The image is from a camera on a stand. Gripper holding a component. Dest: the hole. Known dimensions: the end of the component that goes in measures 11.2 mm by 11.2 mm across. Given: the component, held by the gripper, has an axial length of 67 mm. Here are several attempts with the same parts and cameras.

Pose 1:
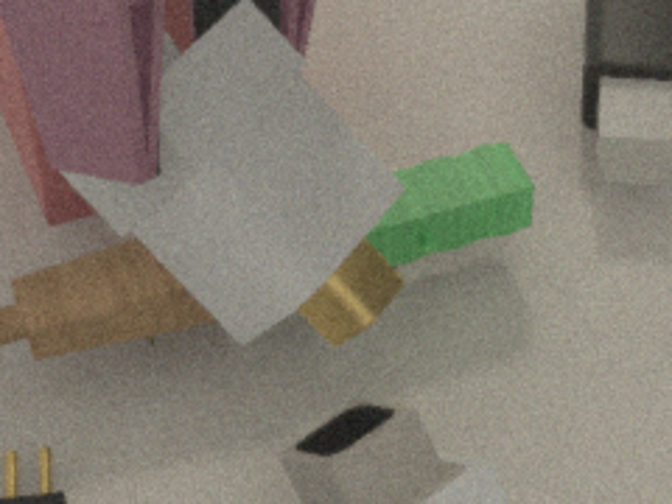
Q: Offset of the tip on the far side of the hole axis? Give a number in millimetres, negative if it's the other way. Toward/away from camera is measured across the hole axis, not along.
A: 2.0

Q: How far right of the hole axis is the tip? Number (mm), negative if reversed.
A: 10.4

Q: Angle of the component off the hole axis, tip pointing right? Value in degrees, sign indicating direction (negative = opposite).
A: 17.6

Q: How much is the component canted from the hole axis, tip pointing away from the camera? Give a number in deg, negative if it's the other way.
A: -7.4

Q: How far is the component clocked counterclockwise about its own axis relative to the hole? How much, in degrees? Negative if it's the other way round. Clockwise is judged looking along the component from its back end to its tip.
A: 15.6

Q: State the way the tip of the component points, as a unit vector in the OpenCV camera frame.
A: [0.68, 0.72, 0.15]

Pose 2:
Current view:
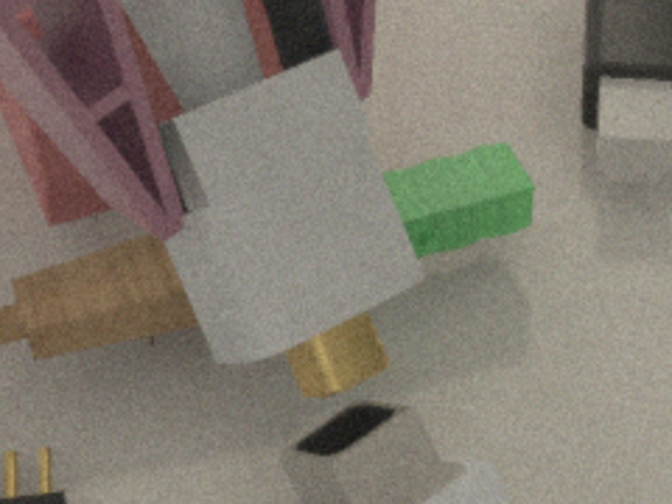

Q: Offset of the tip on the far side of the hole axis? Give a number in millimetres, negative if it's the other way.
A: 4.7

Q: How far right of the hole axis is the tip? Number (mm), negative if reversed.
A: 3.3

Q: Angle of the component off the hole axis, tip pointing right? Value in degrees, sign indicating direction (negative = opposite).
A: -2.6

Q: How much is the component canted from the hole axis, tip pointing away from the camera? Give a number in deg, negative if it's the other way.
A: -8.5

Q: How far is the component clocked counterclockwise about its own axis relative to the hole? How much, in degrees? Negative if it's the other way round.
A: -1.7

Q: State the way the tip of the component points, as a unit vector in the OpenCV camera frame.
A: [0.39, 0.91, 0.13]

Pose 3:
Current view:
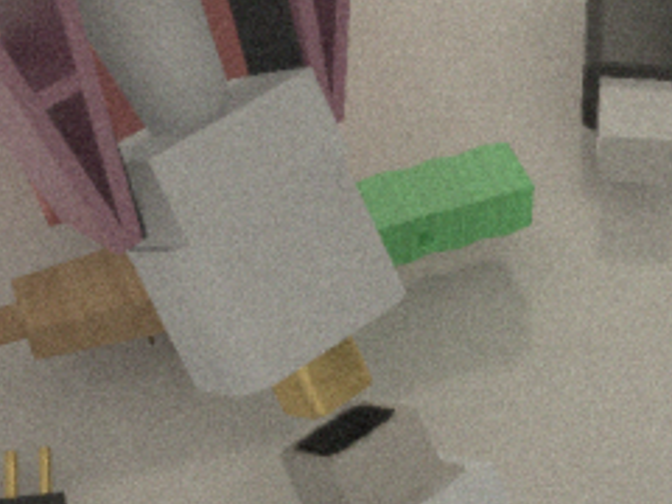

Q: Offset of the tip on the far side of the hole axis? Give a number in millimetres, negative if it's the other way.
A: 0.0

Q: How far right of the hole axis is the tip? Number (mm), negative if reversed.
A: 0.0

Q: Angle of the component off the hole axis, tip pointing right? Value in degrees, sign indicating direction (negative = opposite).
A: 0.0

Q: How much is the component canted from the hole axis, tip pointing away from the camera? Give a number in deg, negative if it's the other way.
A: 0.0

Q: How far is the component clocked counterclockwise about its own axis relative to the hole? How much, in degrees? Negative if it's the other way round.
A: 0.0

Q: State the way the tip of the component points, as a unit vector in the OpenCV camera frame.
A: [0.41, 0.87, 0.28]

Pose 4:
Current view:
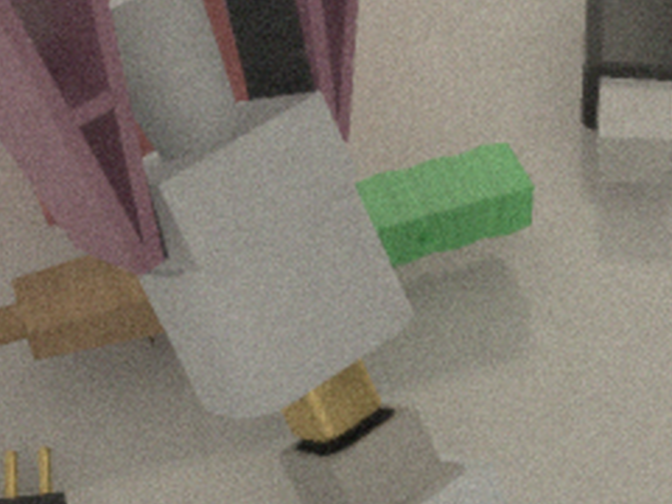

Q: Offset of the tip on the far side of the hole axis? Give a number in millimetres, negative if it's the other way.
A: -0.3

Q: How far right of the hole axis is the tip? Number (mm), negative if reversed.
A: -0.2

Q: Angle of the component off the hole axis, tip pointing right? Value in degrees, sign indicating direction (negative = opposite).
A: -0.1

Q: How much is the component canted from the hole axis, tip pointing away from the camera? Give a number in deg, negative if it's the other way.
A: 0.0

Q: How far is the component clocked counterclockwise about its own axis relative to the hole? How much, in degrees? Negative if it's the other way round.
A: 0.0

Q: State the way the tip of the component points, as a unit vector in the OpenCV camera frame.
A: [0.41, 0.87, 0.28]

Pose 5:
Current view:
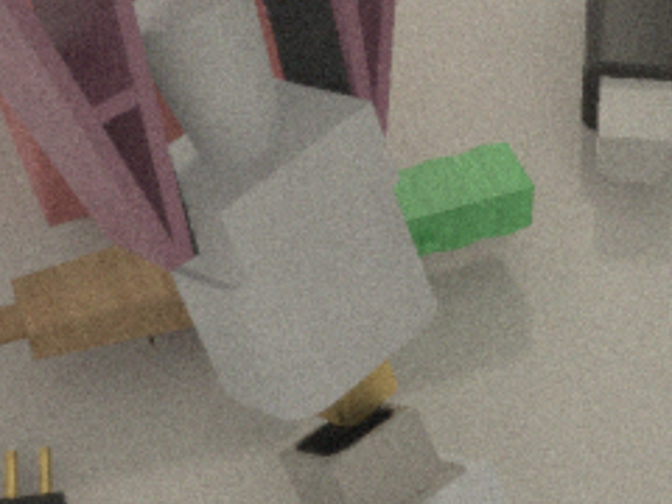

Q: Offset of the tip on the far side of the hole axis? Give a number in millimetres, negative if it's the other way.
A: 4.3

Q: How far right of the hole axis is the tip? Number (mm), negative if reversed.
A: 3.0

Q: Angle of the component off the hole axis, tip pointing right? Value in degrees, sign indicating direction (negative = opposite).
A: -2.2

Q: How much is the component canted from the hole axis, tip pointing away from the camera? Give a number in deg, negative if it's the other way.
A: 15.2

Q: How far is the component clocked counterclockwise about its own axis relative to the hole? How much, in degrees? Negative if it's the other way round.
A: 2.0

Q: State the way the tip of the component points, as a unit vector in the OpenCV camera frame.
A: [0.32, 0.80, 0.52]

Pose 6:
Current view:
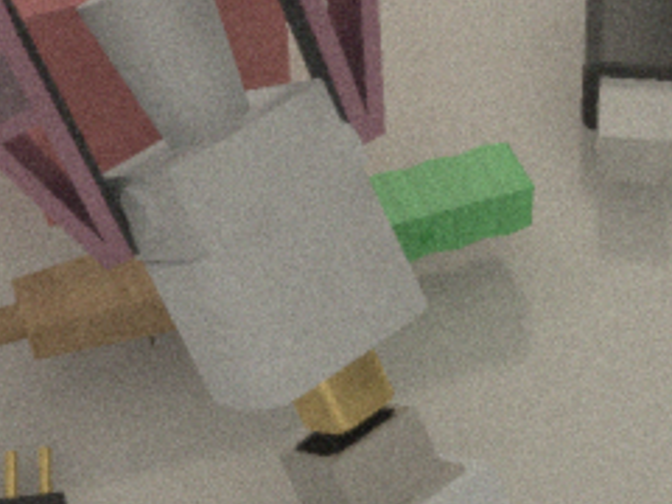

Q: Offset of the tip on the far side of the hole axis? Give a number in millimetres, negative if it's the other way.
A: -4.6

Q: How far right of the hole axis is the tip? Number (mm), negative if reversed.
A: 1.9

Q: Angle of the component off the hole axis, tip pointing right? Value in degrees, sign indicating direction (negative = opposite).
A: 0.4

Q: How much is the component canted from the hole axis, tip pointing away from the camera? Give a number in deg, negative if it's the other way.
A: -0.6

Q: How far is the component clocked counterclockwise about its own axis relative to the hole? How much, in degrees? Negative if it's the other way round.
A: 0.6

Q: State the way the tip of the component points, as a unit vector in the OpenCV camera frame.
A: [0.42, 0.87, 0.27]

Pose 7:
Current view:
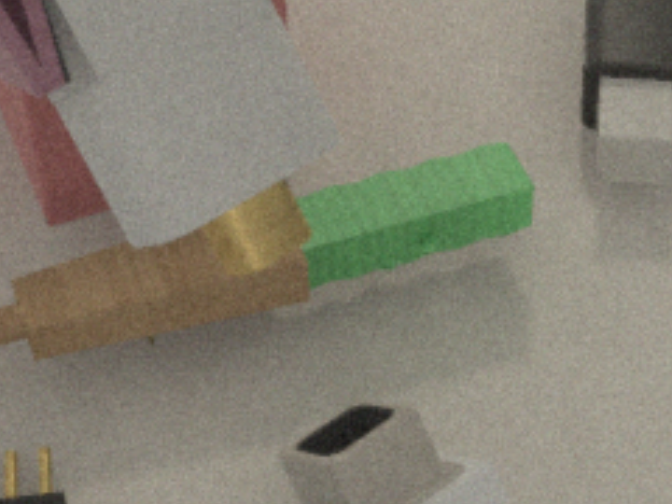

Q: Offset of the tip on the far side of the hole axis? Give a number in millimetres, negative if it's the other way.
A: -2.5

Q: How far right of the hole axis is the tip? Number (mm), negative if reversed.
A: 1.3

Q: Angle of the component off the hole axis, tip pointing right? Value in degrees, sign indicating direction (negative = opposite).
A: 2.1

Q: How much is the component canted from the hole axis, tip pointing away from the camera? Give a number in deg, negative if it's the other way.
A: -5.0

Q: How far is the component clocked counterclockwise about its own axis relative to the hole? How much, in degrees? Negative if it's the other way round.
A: -4.1

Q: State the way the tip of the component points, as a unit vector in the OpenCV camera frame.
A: [0.45, 0.87, 0.19]

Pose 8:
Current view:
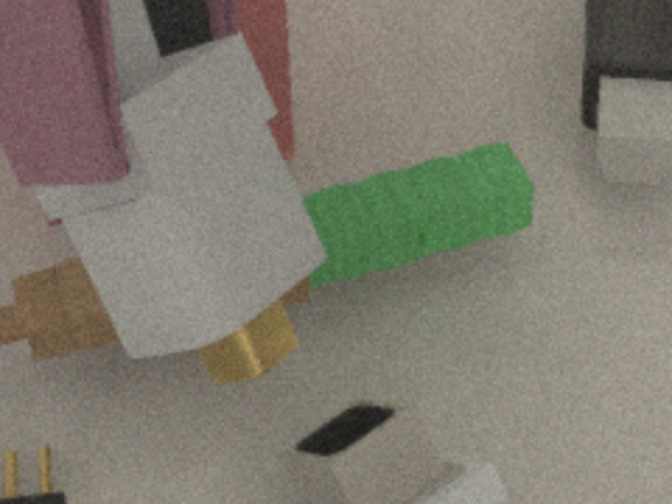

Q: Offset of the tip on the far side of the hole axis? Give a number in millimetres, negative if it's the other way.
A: 9.4

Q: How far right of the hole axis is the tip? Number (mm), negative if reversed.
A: -7.2

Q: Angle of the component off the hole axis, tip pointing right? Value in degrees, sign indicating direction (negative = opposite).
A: -1.2

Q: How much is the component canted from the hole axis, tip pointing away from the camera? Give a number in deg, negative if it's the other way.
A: -0.4

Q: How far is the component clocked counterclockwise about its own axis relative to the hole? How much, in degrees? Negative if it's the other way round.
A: 19.4

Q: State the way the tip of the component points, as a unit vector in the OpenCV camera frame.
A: [0.39, 0.88, 0.27]
